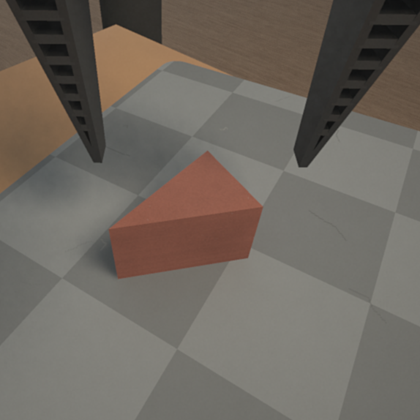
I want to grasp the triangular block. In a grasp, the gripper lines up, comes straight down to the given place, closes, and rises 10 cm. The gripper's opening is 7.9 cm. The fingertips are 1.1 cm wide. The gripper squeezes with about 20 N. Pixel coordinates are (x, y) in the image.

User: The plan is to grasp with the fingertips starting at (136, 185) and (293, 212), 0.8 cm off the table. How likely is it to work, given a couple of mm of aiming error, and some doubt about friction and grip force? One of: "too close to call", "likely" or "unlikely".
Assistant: too close to call
